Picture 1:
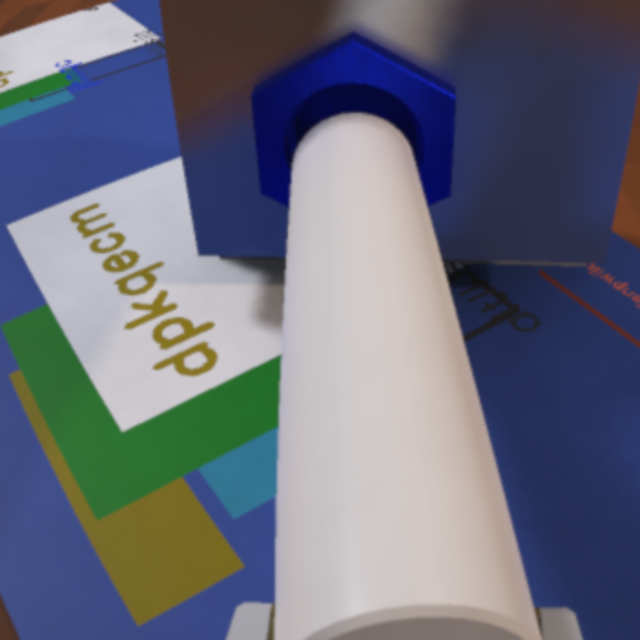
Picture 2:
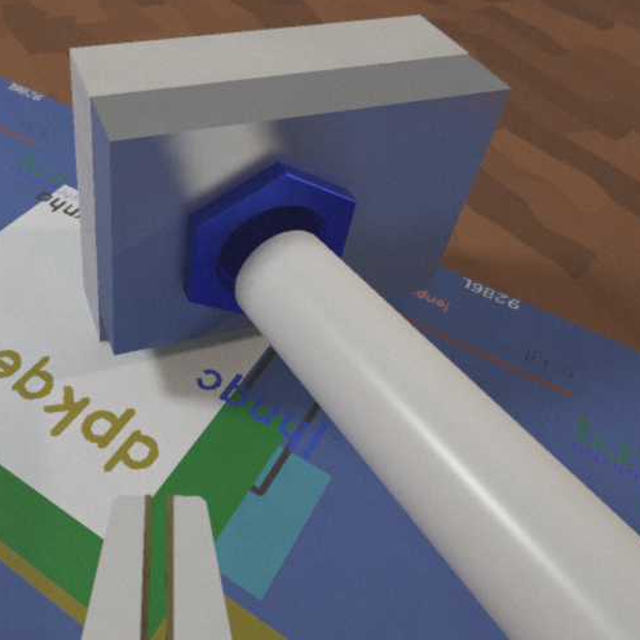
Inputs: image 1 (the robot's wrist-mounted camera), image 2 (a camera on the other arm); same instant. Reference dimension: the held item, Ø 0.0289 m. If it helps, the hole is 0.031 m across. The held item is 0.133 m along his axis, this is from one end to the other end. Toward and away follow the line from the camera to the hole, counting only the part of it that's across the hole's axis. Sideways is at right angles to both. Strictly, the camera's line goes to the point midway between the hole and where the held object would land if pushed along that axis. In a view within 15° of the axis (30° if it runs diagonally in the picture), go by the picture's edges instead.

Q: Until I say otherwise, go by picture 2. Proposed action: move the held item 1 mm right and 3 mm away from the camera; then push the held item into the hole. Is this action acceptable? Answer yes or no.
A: No. That move goes the wrong way. Swing the held item's rear end 9 deg left and 3 deg away from the camera, pivoting on its tip. Shift the held item 1 mm right and 3 mm towards the camera. Then push it straight in.
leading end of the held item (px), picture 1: [353, 170]
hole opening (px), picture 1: [353, 147]
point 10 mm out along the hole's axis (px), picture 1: [350, 168]
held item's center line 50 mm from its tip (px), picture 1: [364, 279]
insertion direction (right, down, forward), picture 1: [0.00, -0.68, 0.73]
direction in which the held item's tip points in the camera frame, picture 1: [-0.12, -0.57, 0.81]
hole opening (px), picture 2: [272, 253]
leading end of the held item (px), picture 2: [280, 275]
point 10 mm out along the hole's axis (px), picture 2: [286, 277]
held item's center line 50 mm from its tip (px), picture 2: [394, 397]
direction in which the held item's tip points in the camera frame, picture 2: [-0.41, -0.53, 0.74]
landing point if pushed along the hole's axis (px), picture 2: [271, 260]
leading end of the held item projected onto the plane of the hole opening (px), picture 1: [355, 157]
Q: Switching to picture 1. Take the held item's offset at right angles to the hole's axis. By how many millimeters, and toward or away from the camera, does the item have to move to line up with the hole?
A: 3 mm toward the camera.
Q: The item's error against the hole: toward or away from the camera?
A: Away
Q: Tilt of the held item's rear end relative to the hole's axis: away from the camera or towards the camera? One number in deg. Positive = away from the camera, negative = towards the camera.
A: -8
